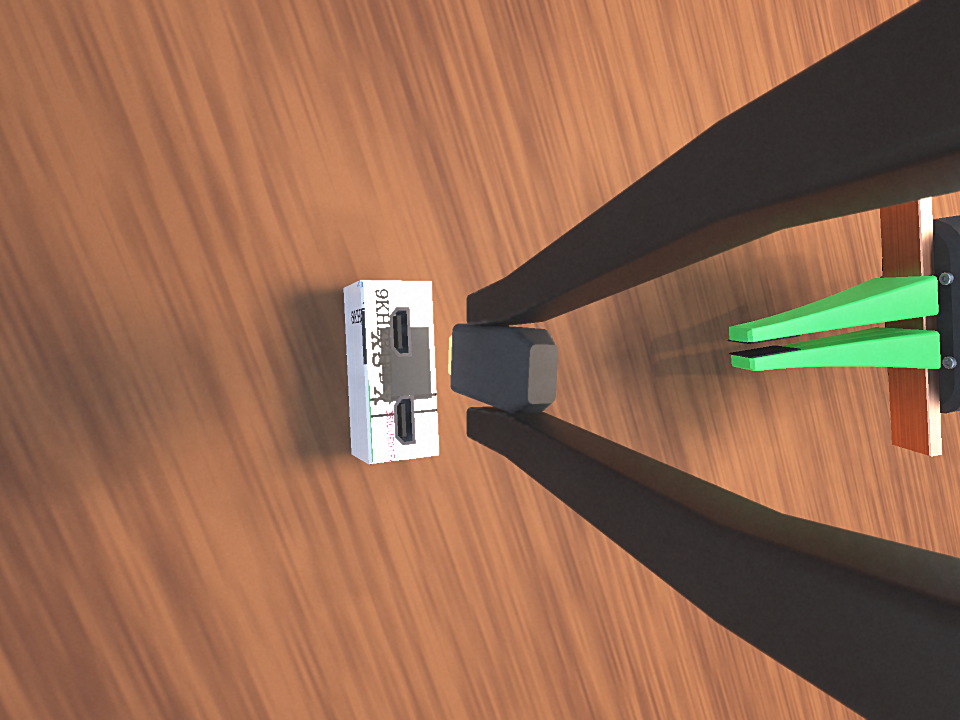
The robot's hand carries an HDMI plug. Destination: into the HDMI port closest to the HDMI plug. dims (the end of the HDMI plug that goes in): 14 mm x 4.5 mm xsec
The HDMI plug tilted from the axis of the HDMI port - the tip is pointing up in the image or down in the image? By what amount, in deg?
5 degrees up

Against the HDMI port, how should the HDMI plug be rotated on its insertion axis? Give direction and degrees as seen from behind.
Anticlockwise 3°

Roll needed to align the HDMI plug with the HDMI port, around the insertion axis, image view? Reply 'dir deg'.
ccw 3

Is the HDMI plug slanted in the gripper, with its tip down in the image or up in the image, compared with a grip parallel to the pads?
up

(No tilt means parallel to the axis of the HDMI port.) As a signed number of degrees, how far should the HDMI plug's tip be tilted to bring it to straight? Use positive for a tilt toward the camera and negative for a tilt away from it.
+2°

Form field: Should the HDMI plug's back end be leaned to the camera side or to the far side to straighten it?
The back end should be leaned 2° to the far side.

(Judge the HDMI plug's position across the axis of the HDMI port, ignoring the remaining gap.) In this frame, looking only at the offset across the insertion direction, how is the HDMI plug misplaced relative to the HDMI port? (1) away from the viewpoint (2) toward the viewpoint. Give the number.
1

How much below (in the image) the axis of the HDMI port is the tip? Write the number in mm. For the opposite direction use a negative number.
+8.5

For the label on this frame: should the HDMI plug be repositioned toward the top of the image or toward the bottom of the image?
Top
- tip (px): [455, 355]
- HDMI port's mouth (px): [400, 331]
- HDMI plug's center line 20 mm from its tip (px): [485, 361]
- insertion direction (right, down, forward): [-0.45, 0.00, 0.89]
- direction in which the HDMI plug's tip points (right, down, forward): [-0.42, -0.09, 0.90]
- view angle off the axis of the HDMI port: 19 degrees
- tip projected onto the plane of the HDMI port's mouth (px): [413, 355]
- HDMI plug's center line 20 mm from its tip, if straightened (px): [487, 354]
